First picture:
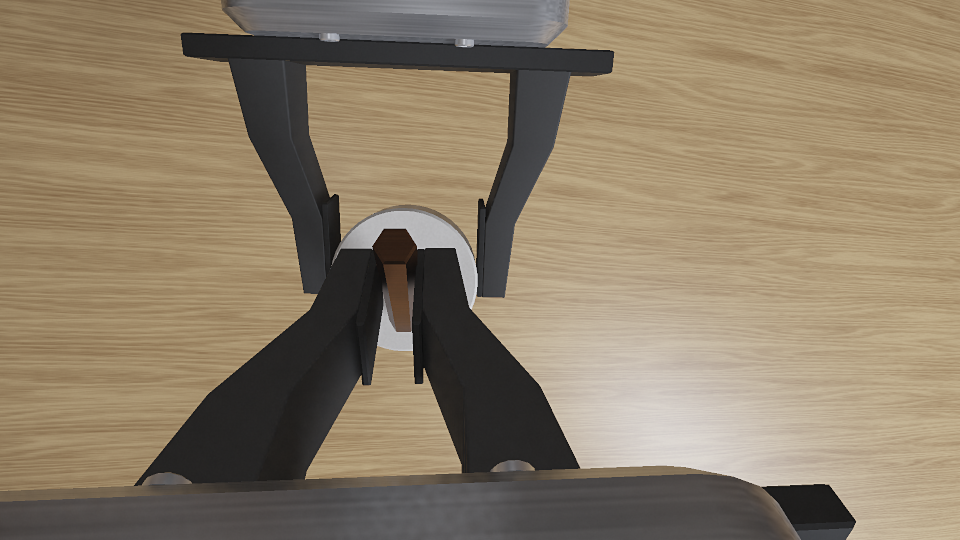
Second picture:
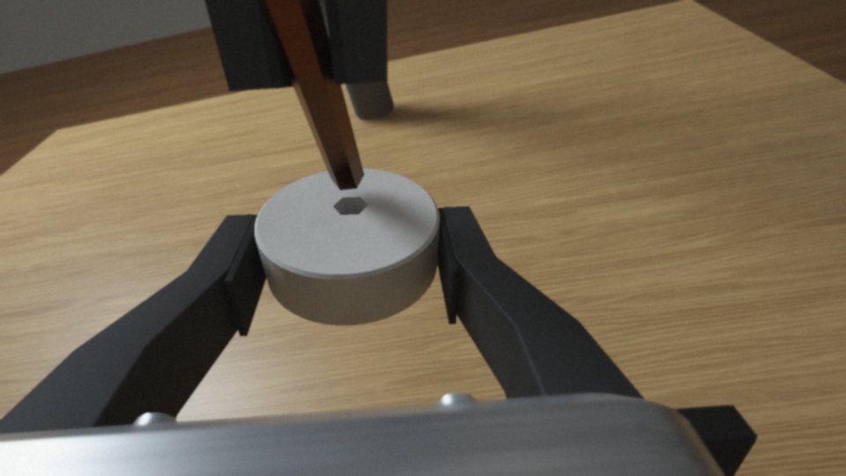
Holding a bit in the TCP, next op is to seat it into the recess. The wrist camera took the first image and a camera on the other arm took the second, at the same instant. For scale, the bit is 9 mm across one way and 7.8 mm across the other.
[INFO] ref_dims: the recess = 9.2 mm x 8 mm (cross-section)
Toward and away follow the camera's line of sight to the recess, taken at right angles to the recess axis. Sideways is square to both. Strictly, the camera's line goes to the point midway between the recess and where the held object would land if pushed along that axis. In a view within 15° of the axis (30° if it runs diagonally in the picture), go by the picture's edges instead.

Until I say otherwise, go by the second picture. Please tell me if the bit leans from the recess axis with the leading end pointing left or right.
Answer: Right

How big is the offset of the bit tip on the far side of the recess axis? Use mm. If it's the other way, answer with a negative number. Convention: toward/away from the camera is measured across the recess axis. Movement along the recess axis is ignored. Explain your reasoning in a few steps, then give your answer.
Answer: The second picture: leading end at (347, 177), recess at (350, 205)
The first picture: leading end at (403, 320), recess at (402, 292)
Let g be the gap along the axis, d the offset away from the second picture's camera, and s the offset to the right in the second picture
s ≈ 0.1 mm
In the second picture it looks 7.5 mm out along the axis: 0.82 g + 0.57 d = 7.5
In the first picture it looks 7.7 mm out along the axis: 0.26 g + 0.85 d + 0.47 s = 7.7
Solving: g = 3.7 mm, d = 7.9 mm
Answer: +7.9

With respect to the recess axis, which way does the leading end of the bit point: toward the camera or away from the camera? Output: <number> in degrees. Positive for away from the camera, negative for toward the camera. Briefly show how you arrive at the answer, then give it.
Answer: If it were straight, the bit would be seen about 59° from end-on
It's seen about 29° from end-on
Its tail end leans 59 - 29 = 30° toward the camera, so its leading end points away from the camera
Answer: +30

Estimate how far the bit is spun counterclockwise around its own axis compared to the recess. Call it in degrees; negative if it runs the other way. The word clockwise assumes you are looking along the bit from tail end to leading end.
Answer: +2

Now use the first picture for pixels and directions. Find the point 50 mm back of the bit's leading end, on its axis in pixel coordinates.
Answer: (397, 264)

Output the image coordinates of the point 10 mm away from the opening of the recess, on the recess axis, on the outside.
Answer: (399, 300)

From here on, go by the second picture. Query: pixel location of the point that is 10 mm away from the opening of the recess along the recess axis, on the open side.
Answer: (347, 172)

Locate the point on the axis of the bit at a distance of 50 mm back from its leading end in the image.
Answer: (300, 36)

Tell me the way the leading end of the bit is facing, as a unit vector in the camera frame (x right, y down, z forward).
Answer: [0.00, 0.34, 0.94]

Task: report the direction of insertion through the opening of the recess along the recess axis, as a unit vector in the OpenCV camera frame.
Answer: [-0.01, 0.78, 0.63]

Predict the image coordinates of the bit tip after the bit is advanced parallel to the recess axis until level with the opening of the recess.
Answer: (349, 189)

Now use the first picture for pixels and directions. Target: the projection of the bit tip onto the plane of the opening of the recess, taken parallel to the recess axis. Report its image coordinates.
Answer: (405, 316)

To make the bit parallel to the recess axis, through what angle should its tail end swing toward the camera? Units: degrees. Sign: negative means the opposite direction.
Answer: -30

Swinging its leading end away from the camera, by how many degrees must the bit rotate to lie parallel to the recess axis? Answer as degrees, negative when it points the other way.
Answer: -30
